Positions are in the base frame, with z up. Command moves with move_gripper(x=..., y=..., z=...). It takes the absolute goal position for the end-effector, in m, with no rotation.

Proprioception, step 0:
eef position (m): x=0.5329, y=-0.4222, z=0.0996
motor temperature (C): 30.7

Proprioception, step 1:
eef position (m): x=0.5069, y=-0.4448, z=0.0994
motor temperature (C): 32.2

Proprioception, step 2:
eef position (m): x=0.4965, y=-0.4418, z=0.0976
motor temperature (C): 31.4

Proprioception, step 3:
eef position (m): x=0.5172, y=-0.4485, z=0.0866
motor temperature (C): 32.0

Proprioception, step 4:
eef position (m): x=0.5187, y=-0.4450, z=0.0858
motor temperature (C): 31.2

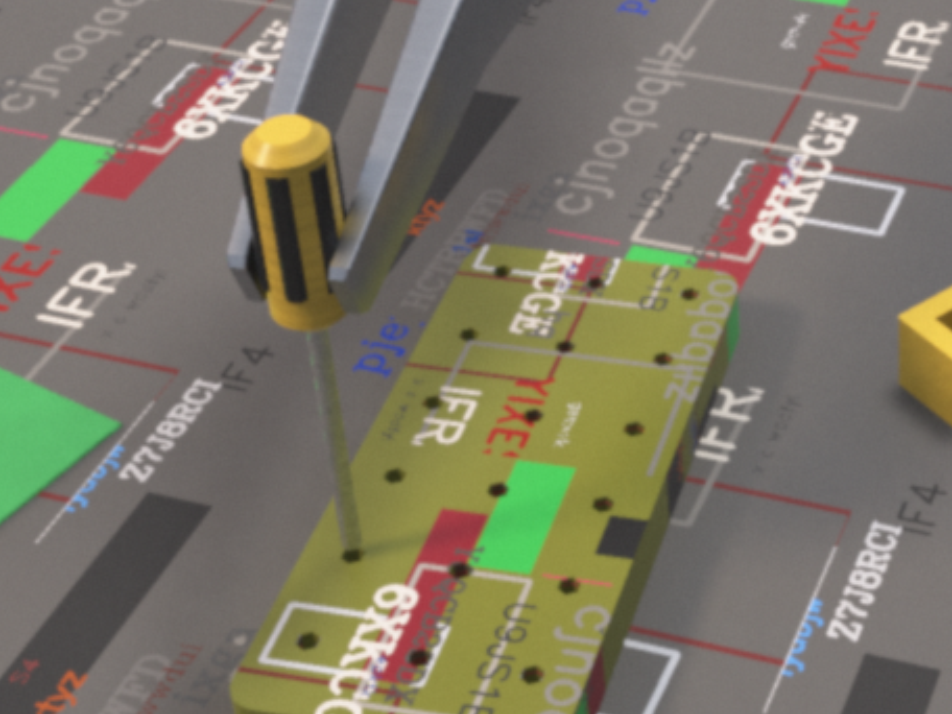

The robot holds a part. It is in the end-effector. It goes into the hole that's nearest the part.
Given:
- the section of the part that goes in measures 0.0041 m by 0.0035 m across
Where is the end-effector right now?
x=0.5187, y=-0.4450, z=0.0858

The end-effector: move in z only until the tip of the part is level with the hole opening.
move_gripper(x=0.5187, y=-0.4450, z=0.0832)

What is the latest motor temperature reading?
31.2 C

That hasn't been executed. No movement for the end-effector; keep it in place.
move_gripper(x=0.5187, y=-0.4450, z=0.0858)
